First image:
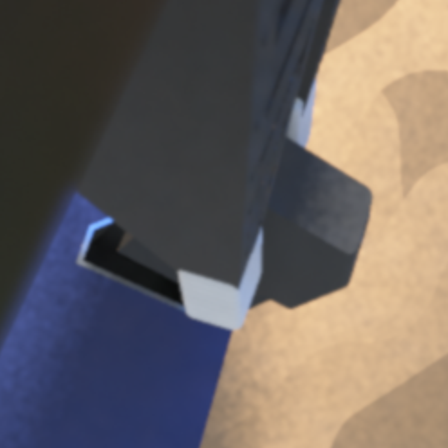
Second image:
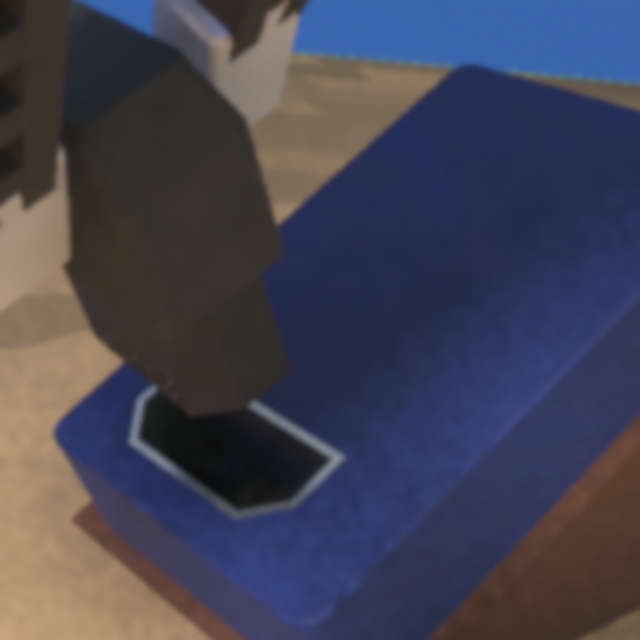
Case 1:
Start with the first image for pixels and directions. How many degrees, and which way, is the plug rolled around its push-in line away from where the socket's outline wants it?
4° clockwise.
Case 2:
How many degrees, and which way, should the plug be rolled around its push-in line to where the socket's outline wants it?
4° counterclockwise.
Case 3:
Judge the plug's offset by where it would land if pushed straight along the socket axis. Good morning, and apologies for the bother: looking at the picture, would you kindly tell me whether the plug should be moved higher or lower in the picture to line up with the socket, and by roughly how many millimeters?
Higher, by 2.0 mm
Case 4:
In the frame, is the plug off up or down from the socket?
down
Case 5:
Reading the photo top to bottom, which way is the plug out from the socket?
Toward the bottom
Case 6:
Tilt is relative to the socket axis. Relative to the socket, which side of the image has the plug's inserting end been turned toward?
Right
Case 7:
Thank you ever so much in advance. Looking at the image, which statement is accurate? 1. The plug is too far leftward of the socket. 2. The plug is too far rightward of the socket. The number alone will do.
2
